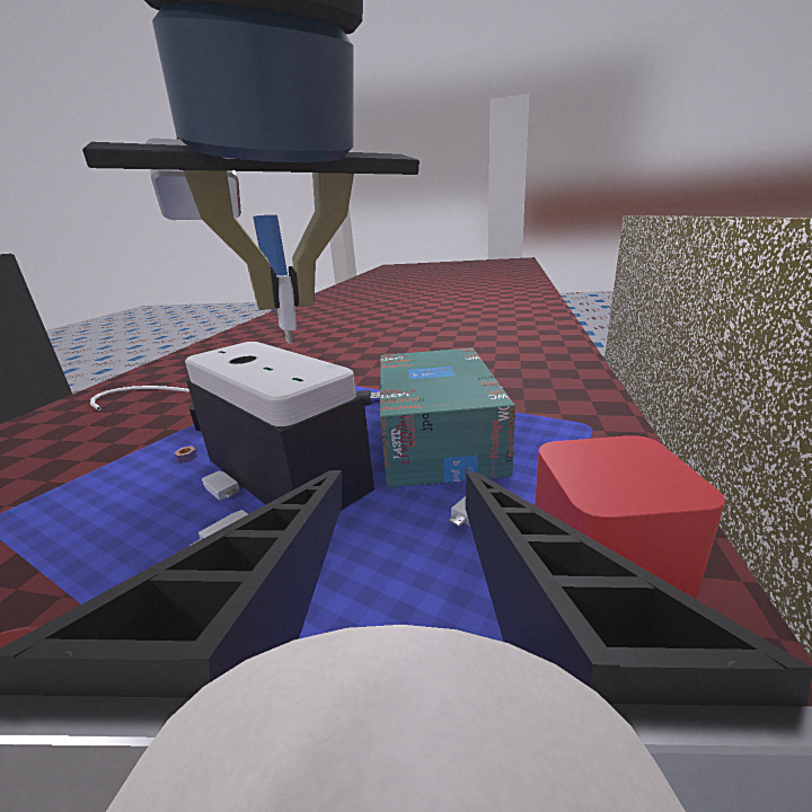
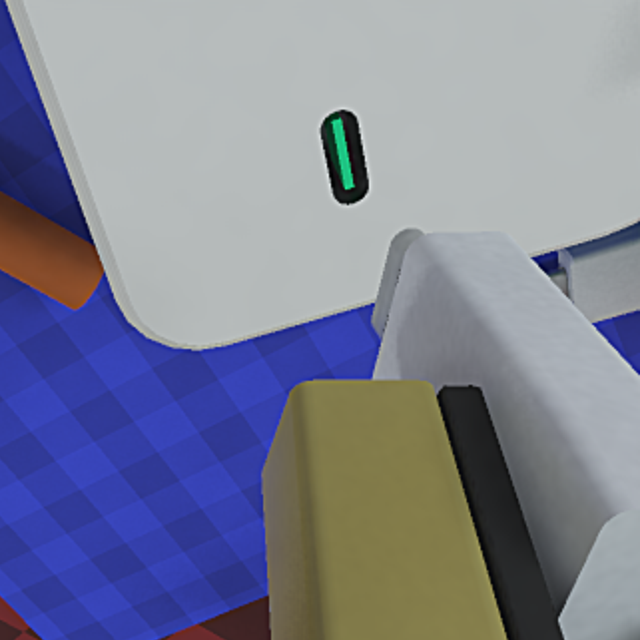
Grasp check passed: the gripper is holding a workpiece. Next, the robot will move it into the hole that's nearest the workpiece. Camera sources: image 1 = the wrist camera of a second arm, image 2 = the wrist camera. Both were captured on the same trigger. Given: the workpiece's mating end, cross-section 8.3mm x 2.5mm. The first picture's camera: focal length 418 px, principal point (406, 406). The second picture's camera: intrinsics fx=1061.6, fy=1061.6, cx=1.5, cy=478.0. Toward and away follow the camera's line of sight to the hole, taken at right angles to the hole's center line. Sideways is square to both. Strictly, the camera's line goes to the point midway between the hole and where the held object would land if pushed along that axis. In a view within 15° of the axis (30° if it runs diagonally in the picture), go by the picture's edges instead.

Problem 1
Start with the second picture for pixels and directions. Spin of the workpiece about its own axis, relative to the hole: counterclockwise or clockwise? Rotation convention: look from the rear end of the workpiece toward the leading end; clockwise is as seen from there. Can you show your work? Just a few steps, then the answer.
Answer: Across its leading end, its midline runs from (379, 280) to (413, 279)
Matched to the hole, that would run from (379, 286) to (414, 274)
So it's rolled about 21° clockwise
=> clockwise
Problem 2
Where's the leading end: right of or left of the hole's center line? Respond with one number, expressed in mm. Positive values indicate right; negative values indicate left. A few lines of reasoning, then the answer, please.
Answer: Leading end at (396, 280), hole at (345, 158)
Gap along the axis ≈ 20.8 mm
Pushed straight in, it lands at (338, 156)
Its miss has a component of 5.4 px left
Scale that way ≈ 12.58 px/mm
Offset = 5.4 / 12.58 = 0.4 mm
=> -0.4
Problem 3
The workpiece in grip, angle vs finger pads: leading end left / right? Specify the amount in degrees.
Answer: left, 2 degrees
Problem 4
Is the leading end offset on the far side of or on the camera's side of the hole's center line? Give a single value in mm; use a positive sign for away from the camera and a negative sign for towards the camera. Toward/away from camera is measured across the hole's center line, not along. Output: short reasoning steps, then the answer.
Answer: The second picture: leading end at (396, 280), hole at (345, 158)
The first picture: leading end at (289, 342), hole at (297, 379)
Let g be the gap along the axis, d the offset away from the second picture's camera, and s the offset to the right in the second picture
s ≈ -0.4 mm
In the second picture it looks 9.3 mm out along the axis: 0.47 g + 0.88 d = 9.3
In the first picture it looks 19.8 mm out along the axis: 0.95 g - 0.24 d + 0.21 s = 19.8
Solving: g = 20.8 mm, d = -0.5 mm
=> -0.5
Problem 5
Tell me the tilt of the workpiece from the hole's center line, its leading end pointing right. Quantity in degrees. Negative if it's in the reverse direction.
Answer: -5
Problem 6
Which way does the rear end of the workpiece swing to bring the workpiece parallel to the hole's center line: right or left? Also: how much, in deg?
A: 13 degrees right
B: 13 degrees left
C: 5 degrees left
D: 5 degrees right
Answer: C
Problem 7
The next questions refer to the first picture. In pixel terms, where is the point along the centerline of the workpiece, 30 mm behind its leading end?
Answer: (283, 281)
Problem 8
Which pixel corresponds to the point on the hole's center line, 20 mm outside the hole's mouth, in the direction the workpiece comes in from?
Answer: (290, 343)
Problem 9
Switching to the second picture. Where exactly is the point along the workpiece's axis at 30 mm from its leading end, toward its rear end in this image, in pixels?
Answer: (597, 573)
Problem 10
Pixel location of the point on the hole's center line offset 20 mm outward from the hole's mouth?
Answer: (402, 276)
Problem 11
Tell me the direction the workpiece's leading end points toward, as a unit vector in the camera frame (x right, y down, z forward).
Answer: [-0.04, -0.63, 0.78]
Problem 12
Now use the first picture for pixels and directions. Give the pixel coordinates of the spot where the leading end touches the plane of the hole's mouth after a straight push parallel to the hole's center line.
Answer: (296, 379)
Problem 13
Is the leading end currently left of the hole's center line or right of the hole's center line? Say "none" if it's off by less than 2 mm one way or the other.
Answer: none
